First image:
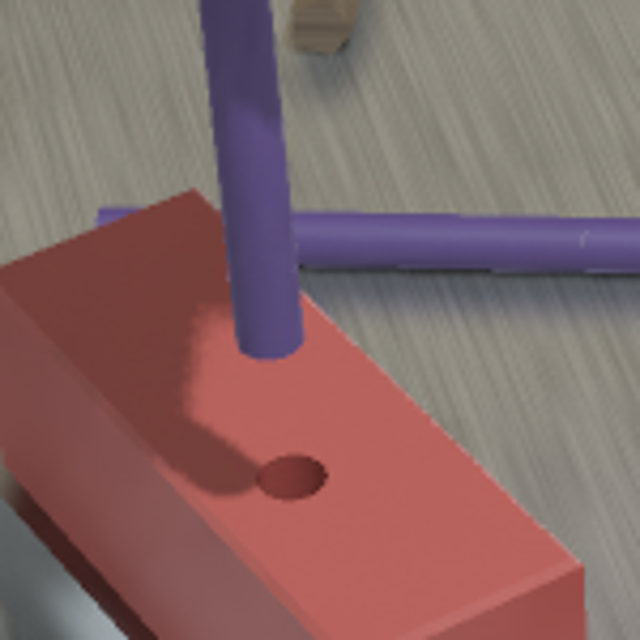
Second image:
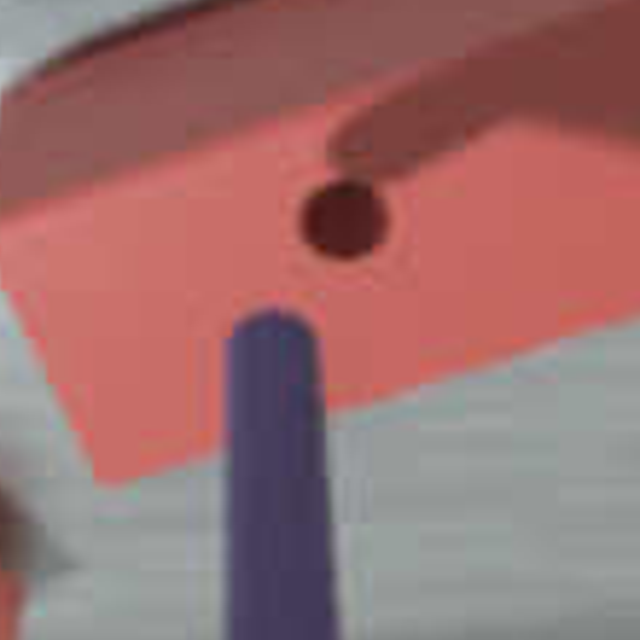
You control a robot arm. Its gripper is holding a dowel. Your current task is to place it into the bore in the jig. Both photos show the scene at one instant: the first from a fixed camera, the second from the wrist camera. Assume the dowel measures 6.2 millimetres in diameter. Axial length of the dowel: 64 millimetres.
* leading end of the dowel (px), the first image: [270, 339]
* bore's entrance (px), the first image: [291, 477]
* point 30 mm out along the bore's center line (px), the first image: [268, 221]
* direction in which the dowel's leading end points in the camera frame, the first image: [0.04, 0.82, 0.58]
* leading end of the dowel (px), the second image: [272, 351]
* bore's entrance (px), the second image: [344, 221]
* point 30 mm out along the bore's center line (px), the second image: [363, 445]
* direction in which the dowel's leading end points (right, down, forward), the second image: [0.00, -0.43, 0.90]
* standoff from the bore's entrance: 21.0 mm
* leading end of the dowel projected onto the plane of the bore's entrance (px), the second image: [269, 204]
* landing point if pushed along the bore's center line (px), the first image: [287, 516]
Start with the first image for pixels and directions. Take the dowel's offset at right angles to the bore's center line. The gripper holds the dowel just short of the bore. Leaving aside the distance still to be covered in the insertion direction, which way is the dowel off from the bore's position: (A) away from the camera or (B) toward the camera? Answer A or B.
B
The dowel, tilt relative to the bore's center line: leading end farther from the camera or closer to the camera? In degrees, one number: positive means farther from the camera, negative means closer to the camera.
0
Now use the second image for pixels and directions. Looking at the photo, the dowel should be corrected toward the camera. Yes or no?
No
